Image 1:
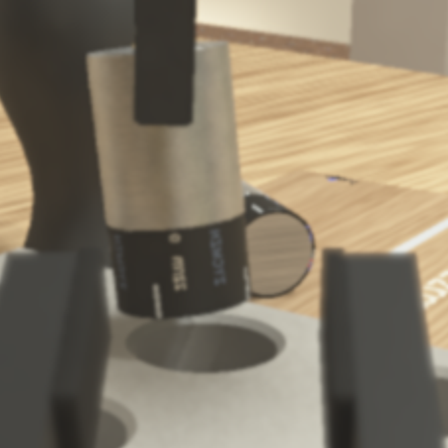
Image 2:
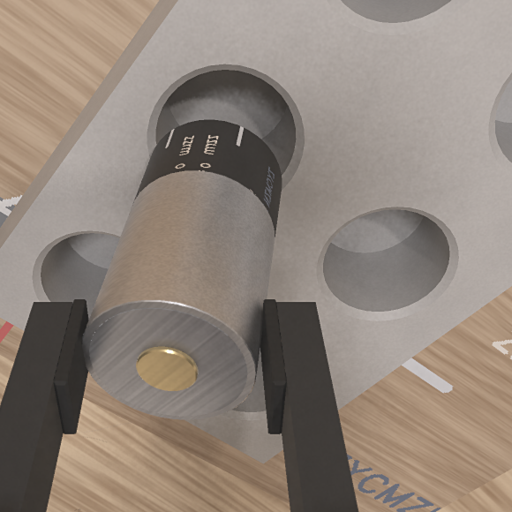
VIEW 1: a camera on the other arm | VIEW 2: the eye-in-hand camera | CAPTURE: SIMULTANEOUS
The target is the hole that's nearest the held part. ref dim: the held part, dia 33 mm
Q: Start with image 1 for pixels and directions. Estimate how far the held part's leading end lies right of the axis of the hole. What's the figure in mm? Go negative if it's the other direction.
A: -5
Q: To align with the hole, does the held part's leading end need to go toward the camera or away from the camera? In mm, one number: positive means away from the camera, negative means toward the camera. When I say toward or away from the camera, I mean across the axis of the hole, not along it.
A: -2
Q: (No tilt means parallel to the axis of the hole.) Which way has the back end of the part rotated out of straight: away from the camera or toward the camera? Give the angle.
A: Away from the camera, 6°
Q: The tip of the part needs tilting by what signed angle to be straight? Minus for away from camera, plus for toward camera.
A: -6°
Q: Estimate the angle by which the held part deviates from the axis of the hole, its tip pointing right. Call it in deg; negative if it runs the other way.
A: 6
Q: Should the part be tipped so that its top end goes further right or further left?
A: right
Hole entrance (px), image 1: (206,341)
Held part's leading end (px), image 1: (184,301)
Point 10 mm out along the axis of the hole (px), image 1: (205,303)
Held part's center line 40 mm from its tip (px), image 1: (167,137)
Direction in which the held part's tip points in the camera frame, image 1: [0.08, 0.96, 0.26]
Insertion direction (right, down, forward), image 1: [-0.02, 0.93, 0.36]
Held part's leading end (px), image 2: (214,180)
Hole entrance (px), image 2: (225,143)
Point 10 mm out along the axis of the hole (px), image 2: (224,162)
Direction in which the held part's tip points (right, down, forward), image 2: [0.15, -0.72, 0.68]
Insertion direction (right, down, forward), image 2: [0.04, -0.66, 0.75]
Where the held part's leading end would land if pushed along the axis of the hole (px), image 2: (216,161)
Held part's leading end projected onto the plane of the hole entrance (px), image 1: (185,338)
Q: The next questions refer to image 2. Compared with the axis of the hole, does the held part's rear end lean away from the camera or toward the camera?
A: Away
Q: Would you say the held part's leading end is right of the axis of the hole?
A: No
